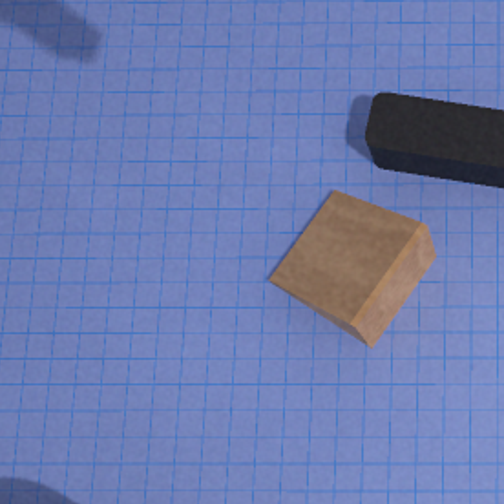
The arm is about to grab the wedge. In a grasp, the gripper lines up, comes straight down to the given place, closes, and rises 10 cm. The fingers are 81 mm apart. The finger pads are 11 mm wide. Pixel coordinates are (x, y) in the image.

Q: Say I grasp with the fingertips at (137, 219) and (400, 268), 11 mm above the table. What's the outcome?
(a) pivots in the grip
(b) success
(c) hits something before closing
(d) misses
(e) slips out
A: c
